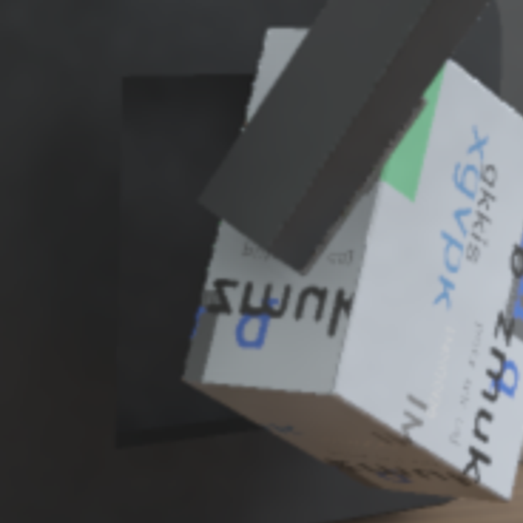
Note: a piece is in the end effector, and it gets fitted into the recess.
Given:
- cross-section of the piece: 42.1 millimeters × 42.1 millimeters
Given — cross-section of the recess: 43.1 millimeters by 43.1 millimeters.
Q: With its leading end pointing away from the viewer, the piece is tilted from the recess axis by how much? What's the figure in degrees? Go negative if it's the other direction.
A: -7.2
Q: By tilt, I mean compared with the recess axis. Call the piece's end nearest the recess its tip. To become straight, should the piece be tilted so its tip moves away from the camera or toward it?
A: It should be tilted so its tip moves away from the camera.
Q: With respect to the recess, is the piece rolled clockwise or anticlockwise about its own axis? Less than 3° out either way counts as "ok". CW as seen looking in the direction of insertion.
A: Clockwise
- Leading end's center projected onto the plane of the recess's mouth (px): (235, 254)
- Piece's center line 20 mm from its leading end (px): (464, 273)
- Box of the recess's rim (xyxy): [115, 71, 360, 449]
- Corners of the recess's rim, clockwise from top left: (122, 76), (360, 71), (352, 417), (115, 449)
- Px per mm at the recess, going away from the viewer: 5.5
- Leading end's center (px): (316, 262)
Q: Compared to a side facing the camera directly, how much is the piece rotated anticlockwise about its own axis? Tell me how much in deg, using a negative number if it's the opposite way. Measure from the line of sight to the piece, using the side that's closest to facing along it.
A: -17.0
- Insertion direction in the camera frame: [-0.73, -0.04, 0.68]
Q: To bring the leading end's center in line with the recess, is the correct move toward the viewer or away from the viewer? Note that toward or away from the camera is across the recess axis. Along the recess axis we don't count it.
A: Away
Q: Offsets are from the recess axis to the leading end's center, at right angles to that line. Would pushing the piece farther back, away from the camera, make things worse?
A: No
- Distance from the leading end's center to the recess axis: 1.2 mm
